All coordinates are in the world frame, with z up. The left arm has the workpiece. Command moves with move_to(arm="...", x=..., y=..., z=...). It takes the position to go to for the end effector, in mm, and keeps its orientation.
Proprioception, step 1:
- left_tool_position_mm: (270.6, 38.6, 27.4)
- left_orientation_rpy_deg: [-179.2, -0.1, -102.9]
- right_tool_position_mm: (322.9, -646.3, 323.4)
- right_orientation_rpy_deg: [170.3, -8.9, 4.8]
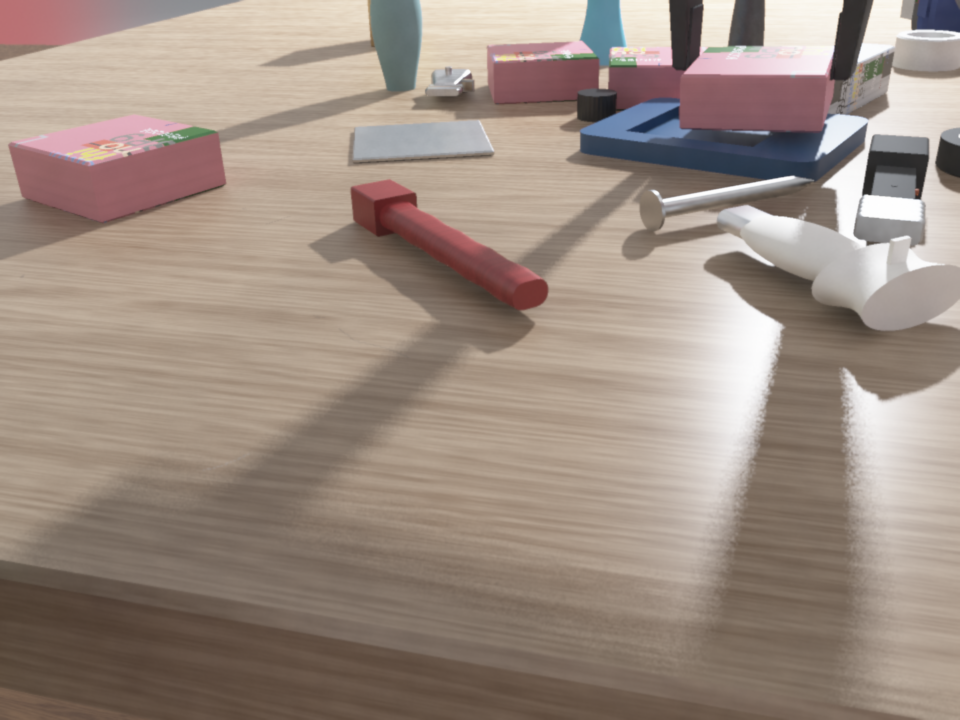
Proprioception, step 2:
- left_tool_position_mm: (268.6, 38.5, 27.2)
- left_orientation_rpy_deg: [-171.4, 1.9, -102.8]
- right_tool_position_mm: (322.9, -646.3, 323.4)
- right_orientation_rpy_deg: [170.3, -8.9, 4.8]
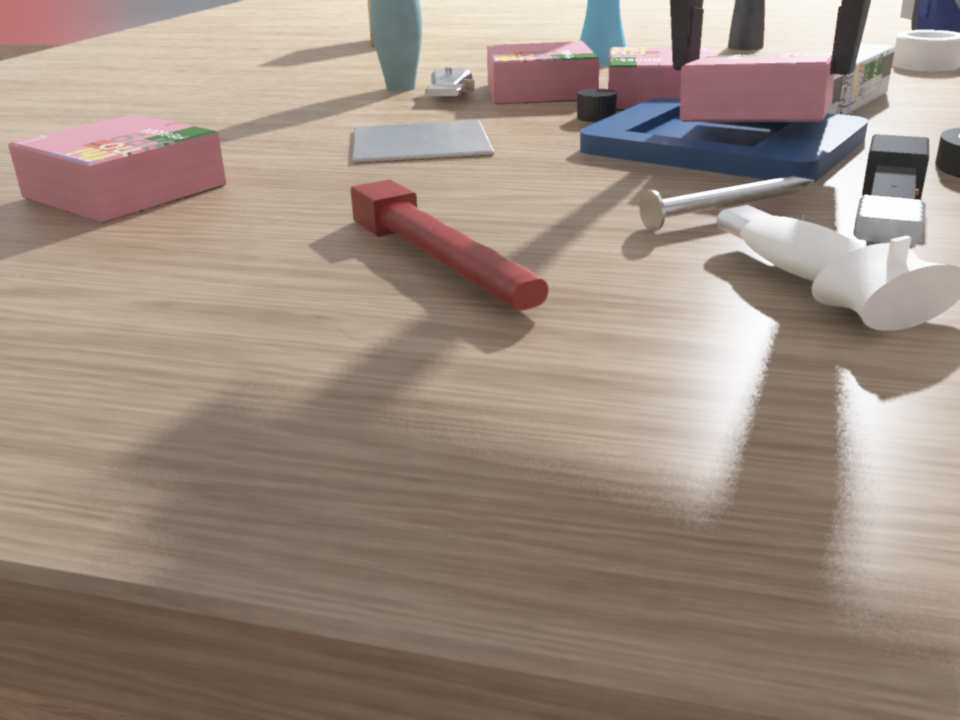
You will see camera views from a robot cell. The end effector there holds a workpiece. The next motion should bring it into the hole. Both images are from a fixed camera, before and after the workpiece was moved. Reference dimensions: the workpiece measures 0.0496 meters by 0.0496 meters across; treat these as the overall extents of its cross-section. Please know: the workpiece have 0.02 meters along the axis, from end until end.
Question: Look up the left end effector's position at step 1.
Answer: (270.6, 38.6, 27.4)
